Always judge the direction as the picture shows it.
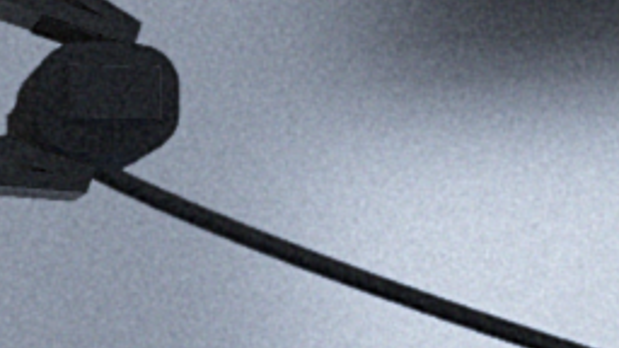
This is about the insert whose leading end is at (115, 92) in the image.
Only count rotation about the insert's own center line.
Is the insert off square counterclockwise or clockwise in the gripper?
Counterclockwise
